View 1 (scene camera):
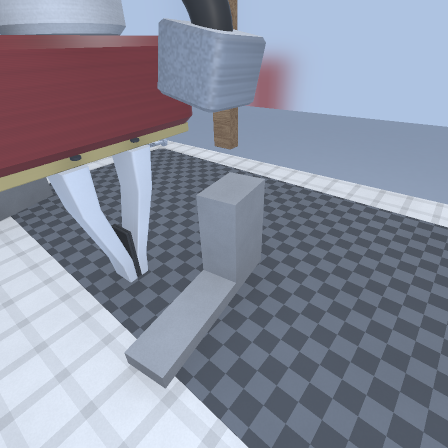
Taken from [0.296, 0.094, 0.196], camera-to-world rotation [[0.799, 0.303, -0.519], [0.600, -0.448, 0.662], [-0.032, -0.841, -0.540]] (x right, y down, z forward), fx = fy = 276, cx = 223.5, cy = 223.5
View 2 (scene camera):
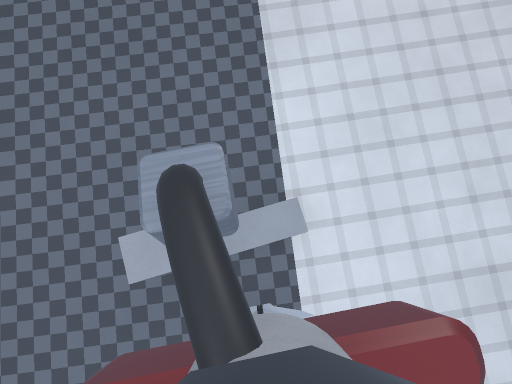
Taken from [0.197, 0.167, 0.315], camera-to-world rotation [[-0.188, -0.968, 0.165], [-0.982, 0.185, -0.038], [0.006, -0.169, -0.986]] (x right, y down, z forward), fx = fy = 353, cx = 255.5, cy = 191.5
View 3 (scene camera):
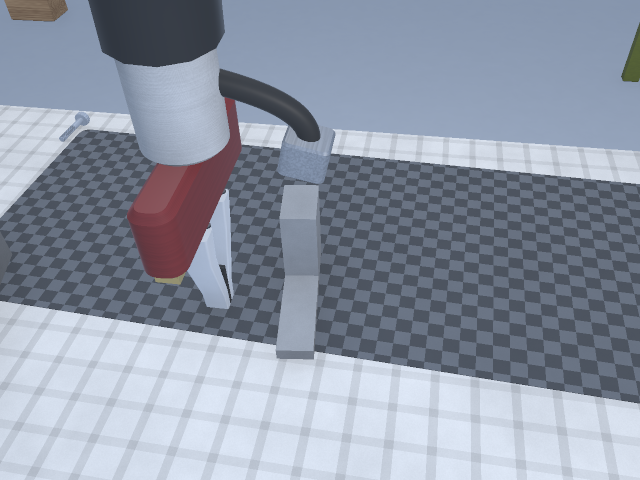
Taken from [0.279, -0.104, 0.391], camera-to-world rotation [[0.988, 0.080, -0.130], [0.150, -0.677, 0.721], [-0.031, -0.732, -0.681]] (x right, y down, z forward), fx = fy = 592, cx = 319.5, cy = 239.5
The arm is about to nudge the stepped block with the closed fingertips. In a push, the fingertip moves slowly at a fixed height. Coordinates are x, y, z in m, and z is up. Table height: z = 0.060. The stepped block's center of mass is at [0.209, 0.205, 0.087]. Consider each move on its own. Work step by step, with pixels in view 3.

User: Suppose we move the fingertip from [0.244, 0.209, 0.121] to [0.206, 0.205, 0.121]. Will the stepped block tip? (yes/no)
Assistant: Center of mass: [301, 251]
Path: [348, 217] to [295, 216]
The push is 0.061 m up, and the edge of the base is 0.013 m past the center of mass.
Tipping takes table friction over about 0.2, and most tables have more.
Answer: yes

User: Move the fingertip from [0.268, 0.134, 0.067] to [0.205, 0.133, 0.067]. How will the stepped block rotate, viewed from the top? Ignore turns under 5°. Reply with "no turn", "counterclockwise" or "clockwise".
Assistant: Center of mass: [301, 251]
Path: [372, 353] to [279, 345]
Looking along the push, its line passes 0.072 m left of the center of mass.
Pushing on the left turns it clockwise.
Answer: clockwise

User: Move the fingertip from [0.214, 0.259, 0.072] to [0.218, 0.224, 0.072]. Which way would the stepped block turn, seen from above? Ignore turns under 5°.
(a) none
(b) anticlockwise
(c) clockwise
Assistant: Center of mass: [301, 251]
Path: [320, 219] to [317, 248]
Looking along the push, its line passes 0.011 m left of the center of mass.
Pushing on the left turns it clockwise.
Answer: c

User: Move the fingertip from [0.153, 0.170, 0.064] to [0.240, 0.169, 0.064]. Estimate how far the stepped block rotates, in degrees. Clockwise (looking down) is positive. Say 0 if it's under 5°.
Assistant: Center of mass: [301, 251]
Path: [220, 300] to [336, 312]
Looking along the push, its line passes 0.036 m right of the center of mass.
Pushing on the right turns it counterclockwise.
Answer: -47

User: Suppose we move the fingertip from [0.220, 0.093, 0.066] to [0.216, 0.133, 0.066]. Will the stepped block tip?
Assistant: Center of mass: [301, 251]
Path: [289, 399] to [295, 347]
The push is 0.006 m up, and the edge of the base is 0.030 m past the center of mass.
Tipping takes table friction over about 5.0, and most tables have less.
Answer: No
